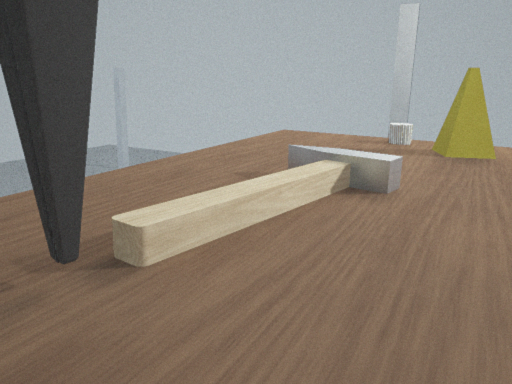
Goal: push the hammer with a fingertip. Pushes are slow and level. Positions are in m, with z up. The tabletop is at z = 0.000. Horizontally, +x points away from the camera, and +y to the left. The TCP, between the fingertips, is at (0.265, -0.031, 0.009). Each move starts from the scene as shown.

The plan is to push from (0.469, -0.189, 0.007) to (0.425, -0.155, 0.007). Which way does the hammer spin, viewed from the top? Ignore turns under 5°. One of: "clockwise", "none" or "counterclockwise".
none

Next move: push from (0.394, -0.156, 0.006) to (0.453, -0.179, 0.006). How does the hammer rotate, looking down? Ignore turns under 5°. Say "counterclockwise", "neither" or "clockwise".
counterclockwise

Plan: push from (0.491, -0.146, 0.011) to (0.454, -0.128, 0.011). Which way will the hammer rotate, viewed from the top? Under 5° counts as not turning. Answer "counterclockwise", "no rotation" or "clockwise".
counterclockwise

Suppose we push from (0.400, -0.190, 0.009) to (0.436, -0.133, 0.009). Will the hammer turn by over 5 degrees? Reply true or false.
true

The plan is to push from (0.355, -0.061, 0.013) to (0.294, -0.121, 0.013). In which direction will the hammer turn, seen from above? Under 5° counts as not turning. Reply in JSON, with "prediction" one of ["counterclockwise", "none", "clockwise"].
{"prediction": "counterclockwise"}

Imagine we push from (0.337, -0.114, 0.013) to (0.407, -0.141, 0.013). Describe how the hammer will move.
It slides, and turns clockwise by about 15° (seen from above).

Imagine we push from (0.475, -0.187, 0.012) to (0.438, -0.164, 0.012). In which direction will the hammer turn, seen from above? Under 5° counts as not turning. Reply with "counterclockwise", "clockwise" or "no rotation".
no rotation

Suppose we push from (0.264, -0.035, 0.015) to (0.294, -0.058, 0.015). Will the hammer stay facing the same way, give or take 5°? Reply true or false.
true

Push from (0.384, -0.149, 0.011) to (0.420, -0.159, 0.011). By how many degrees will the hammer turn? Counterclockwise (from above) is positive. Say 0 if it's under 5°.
-11

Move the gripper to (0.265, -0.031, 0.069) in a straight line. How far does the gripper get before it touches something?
All the way

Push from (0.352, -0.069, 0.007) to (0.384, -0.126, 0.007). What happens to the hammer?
It slides, and turns counterclockwise by about 15° (seen from above).

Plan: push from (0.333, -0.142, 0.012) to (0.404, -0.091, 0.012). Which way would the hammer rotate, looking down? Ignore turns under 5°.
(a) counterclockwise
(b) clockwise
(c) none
b

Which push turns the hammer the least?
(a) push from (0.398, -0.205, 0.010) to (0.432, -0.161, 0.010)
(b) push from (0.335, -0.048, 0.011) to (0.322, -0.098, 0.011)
(a)

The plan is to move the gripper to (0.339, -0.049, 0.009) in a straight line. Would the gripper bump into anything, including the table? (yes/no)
yes
